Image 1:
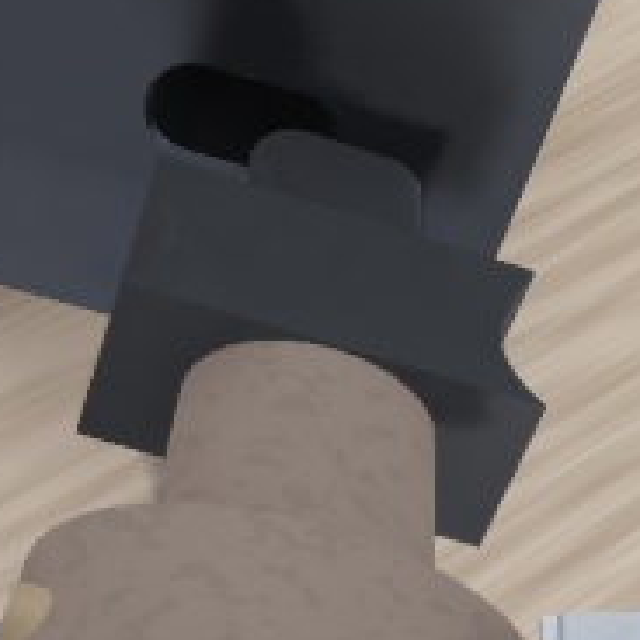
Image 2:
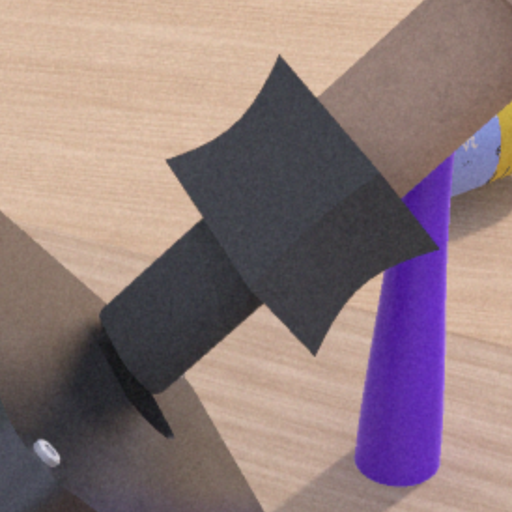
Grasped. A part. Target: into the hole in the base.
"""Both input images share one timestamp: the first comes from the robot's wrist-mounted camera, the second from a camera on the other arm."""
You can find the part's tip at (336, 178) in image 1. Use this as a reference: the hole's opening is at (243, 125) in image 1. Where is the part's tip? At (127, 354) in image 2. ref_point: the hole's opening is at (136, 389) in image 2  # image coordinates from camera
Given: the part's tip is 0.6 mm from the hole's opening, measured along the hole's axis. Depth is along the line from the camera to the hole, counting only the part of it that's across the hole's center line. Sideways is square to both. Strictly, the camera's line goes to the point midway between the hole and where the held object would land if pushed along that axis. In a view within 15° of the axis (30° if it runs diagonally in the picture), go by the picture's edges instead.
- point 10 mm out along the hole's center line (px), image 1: (236, 158)
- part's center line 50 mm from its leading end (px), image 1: (312, 388)
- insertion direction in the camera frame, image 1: [0.02, -0.52, 0.86]
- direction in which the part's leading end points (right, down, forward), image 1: [0.03, -0.53, 0.84]
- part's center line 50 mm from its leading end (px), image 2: (331, 171)
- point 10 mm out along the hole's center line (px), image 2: (176, 351)
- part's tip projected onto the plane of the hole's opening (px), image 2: (125, 356)
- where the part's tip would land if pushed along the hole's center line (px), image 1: (336, 176)

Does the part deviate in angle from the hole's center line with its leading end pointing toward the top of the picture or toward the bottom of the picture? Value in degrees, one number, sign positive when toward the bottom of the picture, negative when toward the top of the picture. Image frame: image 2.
-1

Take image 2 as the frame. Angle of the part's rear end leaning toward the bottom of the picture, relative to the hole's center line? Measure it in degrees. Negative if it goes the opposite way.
+1

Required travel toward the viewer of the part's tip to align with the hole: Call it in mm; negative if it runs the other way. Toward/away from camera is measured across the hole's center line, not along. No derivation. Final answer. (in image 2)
+13.3

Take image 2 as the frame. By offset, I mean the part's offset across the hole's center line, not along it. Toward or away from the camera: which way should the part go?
Toward the camera

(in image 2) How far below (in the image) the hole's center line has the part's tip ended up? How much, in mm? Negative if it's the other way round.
-5.7

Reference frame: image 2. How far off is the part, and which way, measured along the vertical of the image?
5.7 mm toward the top

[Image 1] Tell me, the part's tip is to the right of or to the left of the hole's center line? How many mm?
right, 13.5 mm

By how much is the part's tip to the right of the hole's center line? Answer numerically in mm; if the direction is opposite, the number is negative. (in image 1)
+13.5
